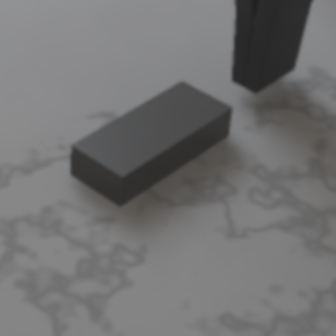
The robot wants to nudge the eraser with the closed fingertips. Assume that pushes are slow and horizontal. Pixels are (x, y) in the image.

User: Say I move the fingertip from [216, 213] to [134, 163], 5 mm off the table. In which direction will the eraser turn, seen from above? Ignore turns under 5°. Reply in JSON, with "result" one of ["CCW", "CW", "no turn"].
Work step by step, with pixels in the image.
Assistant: In the image, it goes mostly left.
The center of mass is at [152, 140].
The push's line passes below the center of mass.
Pushing left, below the center of mass, turns it clockwise.
Answer: {"result": "CW"}
